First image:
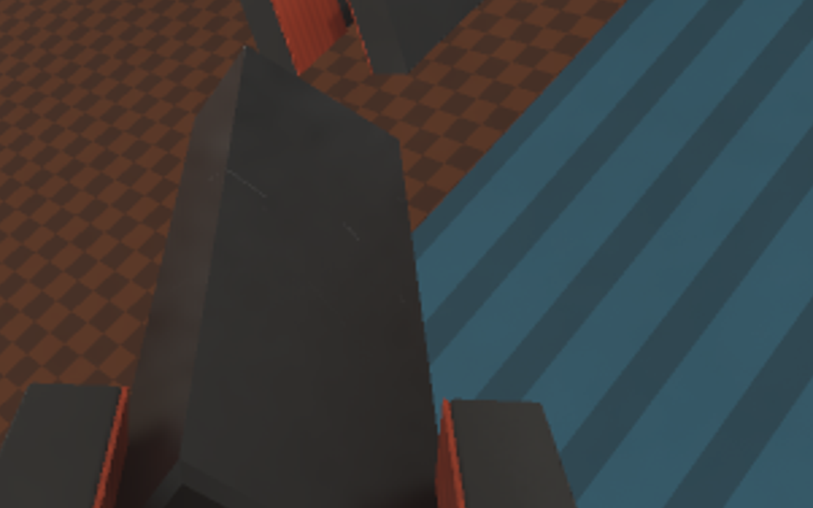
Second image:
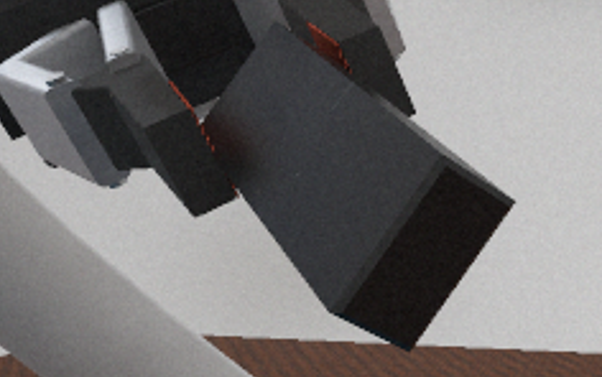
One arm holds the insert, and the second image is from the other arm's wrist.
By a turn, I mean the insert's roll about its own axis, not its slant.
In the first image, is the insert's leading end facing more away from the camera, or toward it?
away
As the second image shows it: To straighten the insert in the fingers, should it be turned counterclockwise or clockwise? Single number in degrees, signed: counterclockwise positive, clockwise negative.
-31
